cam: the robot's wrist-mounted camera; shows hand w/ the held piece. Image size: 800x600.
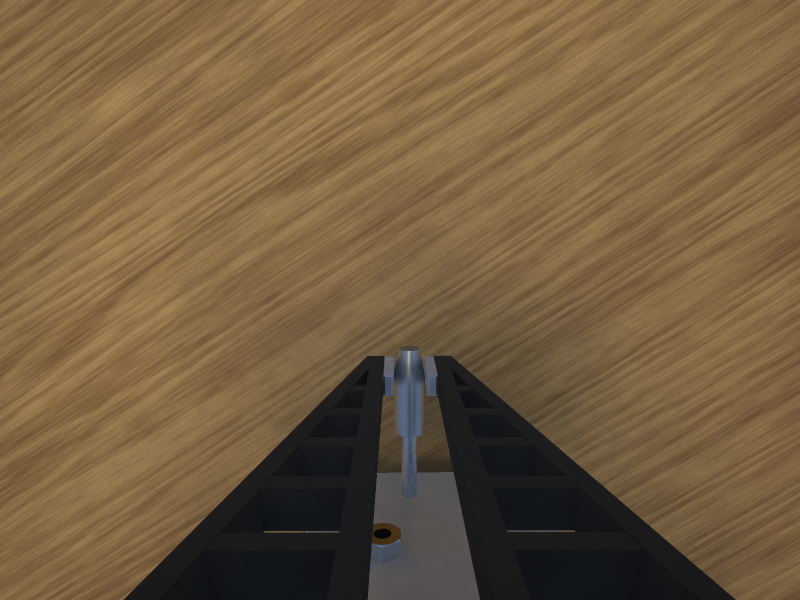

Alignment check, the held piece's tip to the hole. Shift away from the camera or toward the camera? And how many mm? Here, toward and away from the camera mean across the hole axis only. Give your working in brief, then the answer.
Tip at (409, 495), hole at (382, 533)
Gap along the axis ≈ 8.2 mm
Pushed straight in, it lands at (409, 524)
Its miss has a component of 8.6 px away from the camera
Scale that way ≈ 2.23 px/mm
Offset = 8.6 / 2.23 = 3.9 mm
Answer: toward, 3.9 mm
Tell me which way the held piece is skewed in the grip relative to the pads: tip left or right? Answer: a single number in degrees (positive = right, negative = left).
0
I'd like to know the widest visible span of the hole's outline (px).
18 px
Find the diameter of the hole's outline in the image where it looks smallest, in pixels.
10 px
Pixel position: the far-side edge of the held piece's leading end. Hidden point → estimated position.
(409, 493)
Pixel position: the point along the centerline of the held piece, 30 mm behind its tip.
(409, 385)
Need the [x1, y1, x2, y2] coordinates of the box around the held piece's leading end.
[403, 493, 414, 498]
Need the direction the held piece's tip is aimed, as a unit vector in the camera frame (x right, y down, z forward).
[0.00, 0.98, 0.18]
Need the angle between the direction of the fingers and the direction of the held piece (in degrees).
89 degrees
